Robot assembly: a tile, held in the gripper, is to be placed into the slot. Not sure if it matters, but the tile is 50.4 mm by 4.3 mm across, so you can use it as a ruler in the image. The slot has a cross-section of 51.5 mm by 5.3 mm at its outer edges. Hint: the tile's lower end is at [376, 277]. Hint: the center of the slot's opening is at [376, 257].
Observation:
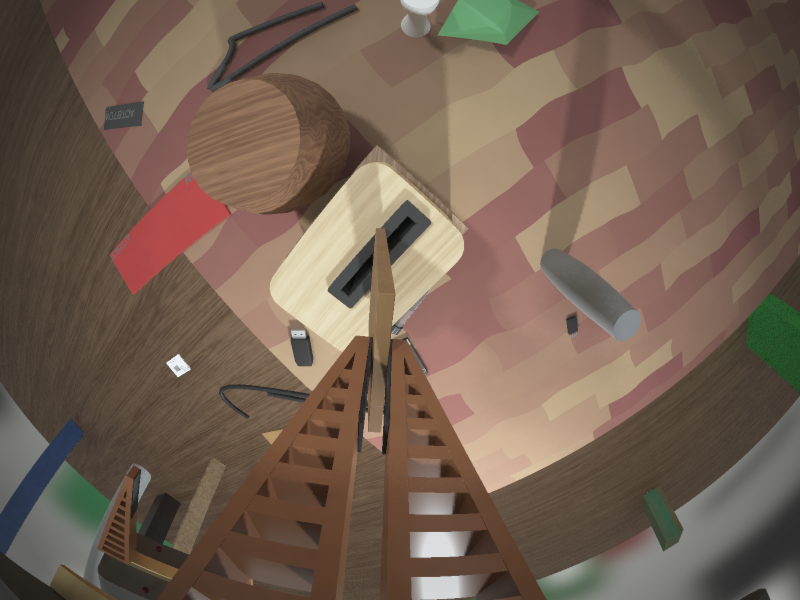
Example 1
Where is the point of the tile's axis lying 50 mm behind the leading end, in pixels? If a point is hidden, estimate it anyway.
[377, 326]
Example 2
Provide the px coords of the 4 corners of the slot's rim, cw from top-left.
[407, 216], [416, 223], [348, 296], [341, 289]
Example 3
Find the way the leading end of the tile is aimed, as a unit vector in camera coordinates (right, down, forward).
[-0.08, -0.42, 0.90]
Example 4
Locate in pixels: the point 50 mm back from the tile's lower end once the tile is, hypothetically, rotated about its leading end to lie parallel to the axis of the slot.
[367, 327]
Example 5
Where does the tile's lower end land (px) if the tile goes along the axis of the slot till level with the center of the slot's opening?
[376, 275]
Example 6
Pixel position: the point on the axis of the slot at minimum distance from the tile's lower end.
[376, 259]
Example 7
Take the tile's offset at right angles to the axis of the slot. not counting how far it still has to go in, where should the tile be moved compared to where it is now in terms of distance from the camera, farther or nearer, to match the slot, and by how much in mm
nearer, 9.4 mm
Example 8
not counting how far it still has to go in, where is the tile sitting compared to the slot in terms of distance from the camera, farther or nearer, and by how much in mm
farther, 9.4 mm
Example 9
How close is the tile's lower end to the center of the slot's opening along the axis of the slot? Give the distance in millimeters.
2.4 mm
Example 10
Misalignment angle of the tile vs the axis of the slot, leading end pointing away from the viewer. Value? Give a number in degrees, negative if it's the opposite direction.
1
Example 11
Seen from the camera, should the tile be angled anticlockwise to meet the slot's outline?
No
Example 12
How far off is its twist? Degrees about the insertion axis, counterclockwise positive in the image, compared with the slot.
+36
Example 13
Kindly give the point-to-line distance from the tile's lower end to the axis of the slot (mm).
9.6 mm
